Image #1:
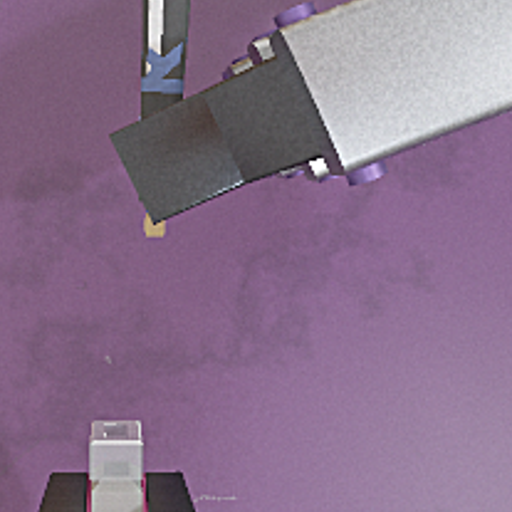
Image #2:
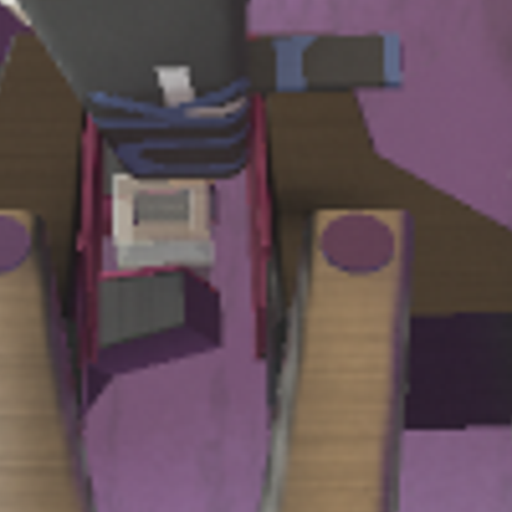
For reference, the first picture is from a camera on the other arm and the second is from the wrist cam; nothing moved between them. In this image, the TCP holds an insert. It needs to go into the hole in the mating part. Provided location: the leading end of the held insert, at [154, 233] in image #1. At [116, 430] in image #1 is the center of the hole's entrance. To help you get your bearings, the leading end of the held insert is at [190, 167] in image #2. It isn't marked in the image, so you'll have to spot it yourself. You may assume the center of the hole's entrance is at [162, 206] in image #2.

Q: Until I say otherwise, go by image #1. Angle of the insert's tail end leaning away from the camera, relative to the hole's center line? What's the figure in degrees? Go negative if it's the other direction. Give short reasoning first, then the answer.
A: If it were straight, the insert would be seen about 85° from end-on
It's seen about 80° from end-on
Its tail end leans 85 - 80 = 5° nearer to the camera, so its tip points further from the camera
Final answer: -5
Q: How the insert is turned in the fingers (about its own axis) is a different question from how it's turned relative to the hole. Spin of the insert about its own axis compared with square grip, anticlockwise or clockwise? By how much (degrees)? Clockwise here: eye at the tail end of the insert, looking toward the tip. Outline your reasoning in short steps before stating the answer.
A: Across its tip, its midline runs from [146, 233] to [162, 233]
Square in the fingers, that would run from [146, 233] to [162, 233]
So it's rolled about 0°
Final answer: 0°
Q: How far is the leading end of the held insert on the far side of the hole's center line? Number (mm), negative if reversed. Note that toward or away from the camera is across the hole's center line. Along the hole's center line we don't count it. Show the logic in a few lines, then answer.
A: Image #1: tip at [154, 233], hole at [116, 430]
Image #2: tip at [190, 167], hole at [162, 206]
Let g be the gap along the axis, d the offset away from image #1's camera, and s the offset to the right in image #1
s ≈ 5.3 mm
In image #1 it looks 27.0 mm out along the axis: 0.95 g + 0.32 d - 0.01 s = 27.0
In image #2 it looks 2.3 mm across the axis (right is positive): 1.0 d - 0.02 s = 2.3
Solving: g = 27.7 mm, d = 2.4 mm
Final answer: 2.4
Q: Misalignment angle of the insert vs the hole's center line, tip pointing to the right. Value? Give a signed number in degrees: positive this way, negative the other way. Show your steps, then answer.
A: Tip at [154, 233]
30 mm back along its center line: [165, 16]
If it were straight, that would be at [154, 18]
The difference has a component of 10.2 px to the right
At about 7.58 px/mm, that's 10.2 / 7.58 = 1.3 mm
Its tail end leans asin(1.3 / 30) = 2° that way, so its tip points to the left
Final answer: -2
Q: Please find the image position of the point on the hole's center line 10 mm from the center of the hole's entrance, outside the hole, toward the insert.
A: [115, 362]
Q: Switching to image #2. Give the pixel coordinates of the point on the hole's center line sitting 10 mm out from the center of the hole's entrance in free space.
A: [161, 173]
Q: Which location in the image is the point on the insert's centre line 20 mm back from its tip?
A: [166, 85]
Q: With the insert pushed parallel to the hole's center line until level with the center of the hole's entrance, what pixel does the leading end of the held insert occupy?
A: [188, 260]
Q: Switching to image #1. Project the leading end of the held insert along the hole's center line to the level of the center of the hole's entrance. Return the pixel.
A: [153, 424]
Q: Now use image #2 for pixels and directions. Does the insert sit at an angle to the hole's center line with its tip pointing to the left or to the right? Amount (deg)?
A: 5° right
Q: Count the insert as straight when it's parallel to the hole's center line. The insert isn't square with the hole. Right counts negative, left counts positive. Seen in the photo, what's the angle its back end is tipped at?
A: 5°
